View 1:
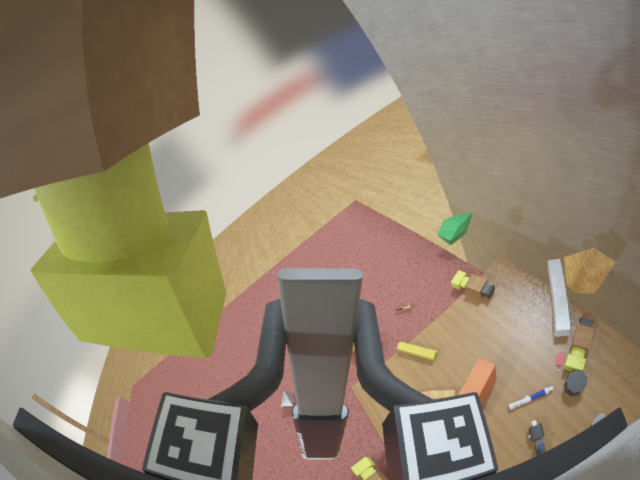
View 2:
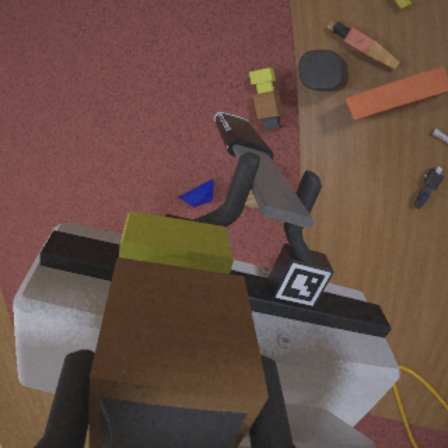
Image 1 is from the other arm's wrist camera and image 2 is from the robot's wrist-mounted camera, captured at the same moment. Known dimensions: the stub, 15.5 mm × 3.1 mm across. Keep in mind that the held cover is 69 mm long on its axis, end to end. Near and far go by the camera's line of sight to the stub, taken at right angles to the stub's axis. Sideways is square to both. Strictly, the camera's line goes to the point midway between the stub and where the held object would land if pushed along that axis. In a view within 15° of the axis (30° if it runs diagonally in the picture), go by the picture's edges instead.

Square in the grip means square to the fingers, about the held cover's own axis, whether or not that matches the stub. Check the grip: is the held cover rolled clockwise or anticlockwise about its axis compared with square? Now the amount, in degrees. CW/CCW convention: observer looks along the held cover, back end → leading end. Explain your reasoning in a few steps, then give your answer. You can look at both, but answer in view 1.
Across its leading end, its midline runs from [133, 351] to [160, 289]
Square in the fingers, that would run from [139, 351] to [155, 289]
So it's rolled about 9° clockwise
Answer: 9° clockwise

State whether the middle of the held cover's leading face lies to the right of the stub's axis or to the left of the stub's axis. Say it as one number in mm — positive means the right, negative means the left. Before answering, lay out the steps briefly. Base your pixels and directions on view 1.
Leading end at [147, 317], stub at [320, 273]
Gap along the axis ≈ 1.5 mm
Pushed straight on, it lands at [151, 324]
Its miss has a component of 182.6 px to the left
Scale that way ≈ 5.94 px/mm
Offset = 182.6 / 5.94 = 30.7 mm
Answer: -30.7

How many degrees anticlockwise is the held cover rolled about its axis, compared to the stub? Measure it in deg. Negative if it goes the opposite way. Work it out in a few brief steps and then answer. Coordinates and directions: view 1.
Across its leading end, its midline runs from [133, 351] to [160, 289]
Matched to the stub, that would run from [131, 351] to [162, 289]
So it's rolled about 4° anticlockwise
Answer: 4

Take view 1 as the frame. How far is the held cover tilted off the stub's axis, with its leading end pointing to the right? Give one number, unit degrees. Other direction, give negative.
0

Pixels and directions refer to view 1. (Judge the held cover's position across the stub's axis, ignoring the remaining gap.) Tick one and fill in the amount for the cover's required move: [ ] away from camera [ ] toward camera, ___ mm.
Away from camera, 1.6 mm

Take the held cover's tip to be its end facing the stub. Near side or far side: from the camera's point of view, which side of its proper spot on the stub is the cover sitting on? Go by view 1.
Near side

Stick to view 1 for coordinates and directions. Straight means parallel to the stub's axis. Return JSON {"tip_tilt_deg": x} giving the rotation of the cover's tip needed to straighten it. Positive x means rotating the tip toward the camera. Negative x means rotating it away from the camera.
{"tip_tilt_deg": 2}

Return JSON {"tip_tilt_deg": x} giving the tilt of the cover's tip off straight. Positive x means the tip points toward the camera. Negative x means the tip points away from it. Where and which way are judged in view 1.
{"tip_tilt_deg": -2}
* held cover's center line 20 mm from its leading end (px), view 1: [95, 205]
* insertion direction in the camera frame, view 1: [0.00, 0.83, 0.56]
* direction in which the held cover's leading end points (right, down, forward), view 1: [-0.02, 0.81, 0.58]
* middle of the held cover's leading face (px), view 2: [174, 240]
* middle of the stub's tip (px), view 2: [288, 217]
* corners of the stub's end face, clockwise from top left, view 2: [263, 204], [315, 219], [311, 229], [259, 214]
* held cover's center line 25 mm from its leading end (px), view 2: [172, 301]
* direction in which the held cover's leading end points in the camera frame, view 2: [0.03, -0.59, 0.81]
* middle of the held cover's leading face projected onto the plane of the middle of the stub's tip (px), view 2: [174, 237]

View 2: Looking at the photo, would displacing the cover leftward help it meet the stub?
No

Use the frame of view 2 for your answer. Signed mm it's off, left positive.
30.7 mm
